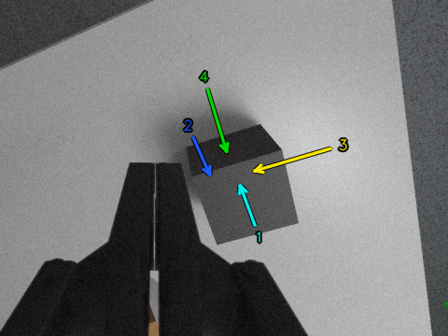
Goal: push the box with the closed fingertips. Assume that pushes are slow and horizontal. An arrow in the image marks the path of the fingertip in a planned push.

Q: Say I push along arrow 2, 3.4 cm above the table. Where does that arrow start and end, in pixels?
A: From (193, 137) to (209, 174)

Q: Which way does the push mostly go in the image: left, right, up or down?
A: down

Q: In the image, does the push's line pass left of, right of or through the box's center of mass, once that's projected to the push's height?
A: Left of it

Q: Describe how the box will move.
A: It slides, and turns counterclockwise by about 15° (seen from above).
